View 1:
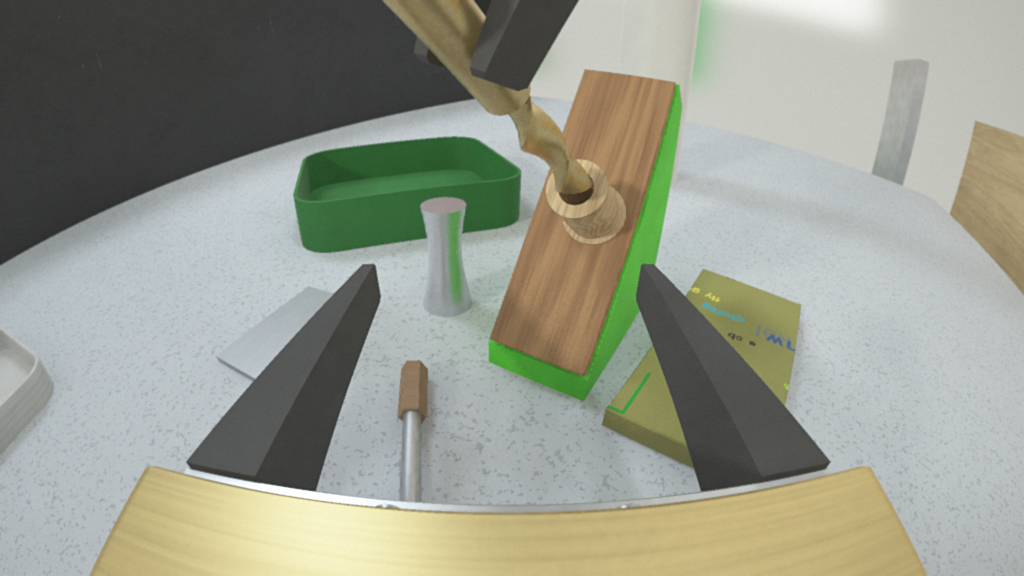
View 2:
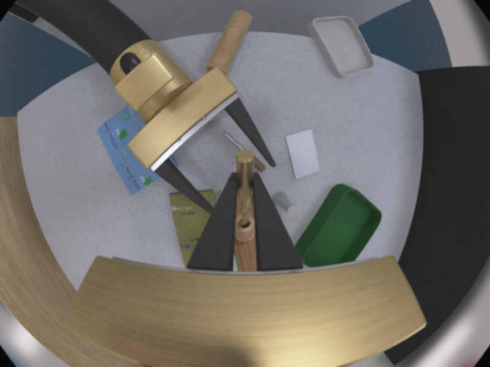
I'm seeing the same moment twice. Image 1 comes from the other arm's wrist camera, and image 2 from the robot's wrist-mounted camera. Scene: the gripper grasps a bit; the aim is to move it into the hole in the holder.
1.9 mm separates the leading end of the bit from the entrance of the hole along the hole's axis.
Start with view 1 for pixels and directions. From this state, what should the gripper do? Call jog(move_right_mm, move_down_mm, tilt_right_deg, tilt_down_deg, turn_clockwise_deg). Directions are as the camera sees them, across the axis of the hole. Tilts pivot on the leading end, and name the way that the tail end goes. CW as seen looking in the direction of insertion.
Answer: jog(0.1, -0.2, 0, 0, 0)
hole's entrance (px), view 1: (576, 187)
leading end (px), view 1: (574, 186)
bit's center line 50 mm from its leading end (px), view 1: (517, 108)
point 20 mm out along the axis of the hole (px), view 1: (558, 163)
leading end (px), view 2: (244, 222)
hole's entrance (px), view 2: (244, 222)
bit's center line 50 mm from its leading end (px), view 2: (244, 197)
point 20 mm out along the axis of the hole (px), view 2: (244, 214)
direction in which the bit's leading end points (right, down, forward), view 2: [0.00, 0.60, 0.80]
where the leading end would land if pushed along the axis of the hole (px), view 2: (244, 222)
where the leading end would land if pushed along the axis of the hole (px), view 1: (575, 188)
